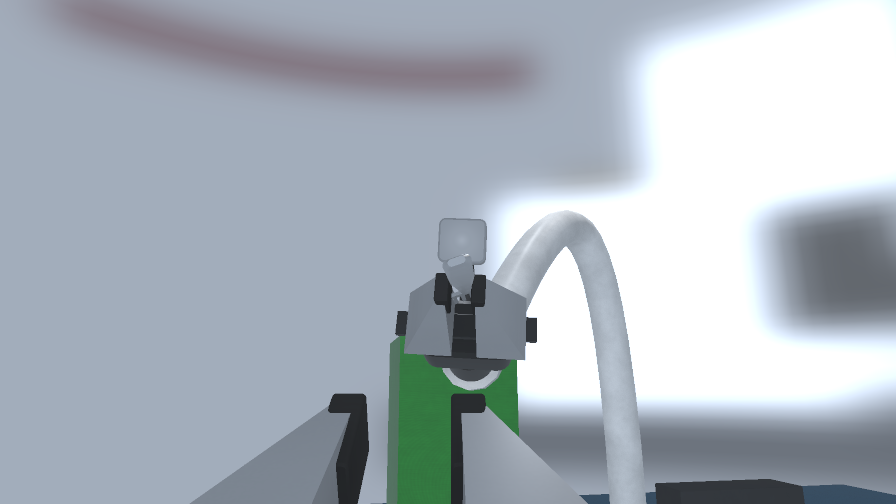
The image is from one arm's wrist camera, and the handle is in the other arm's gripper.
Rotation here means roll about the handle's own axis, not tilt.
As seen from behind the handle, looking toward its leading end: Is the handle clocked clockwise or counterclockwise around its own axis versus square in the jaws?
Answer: clockwise

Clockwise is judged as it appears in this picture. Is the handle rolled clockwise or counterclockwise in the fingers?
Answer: counterclockwise

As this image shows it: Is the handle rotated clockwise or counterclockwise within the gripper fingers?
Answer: counterclockwise

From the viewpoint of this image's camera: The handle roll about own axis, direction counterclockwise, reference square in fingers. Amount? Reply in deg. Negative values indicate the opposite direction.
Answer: +22
